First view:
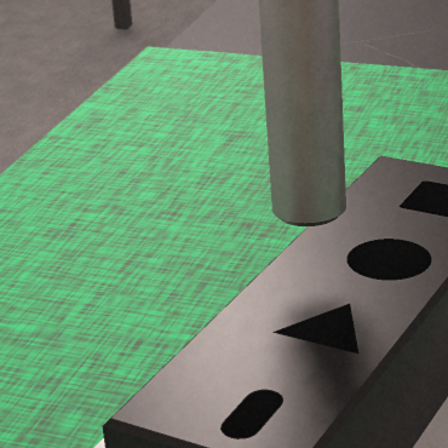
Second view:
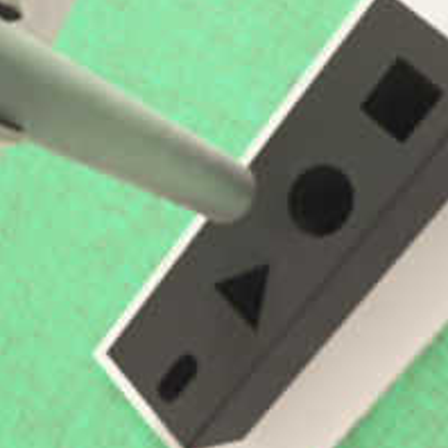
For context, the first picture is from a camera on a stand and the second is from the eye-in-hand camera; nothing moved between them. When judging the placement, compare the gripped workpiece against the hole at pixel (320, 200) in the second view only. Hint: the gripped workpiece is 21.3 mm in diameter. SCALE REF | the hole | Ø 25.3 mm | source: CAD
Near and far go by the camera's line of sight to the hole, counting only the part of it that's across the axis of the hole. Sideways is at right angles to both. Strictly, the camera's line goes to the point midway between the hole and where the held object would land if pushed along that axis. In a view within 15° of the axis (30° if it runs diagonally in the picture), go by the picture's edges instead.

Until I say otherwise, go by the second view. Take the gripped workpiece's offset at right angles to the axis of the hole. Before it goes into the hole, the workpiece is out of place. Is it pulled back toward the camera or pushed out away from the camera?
Pushed out

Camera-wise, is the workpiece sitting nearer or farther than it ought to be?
farther

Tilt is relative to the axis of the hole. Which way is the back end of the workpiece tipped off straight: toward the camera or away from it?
The back end is tipped away from the camera.

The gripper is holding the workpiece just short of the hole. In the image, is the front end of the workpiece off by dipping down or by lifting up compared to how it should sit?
down

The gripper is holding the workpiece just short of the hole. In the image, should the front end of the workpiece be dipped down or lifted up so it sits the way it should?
up

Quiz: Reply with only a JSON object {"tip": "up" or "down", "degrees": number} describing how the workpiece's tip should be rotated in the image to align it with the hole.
{"tip": "up", "degrees": 4}

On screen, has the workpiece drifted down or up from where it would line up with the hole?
Down

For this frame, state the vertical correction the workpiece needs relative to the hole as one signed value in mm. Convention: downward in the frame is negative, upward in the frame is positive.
+9.1 mm
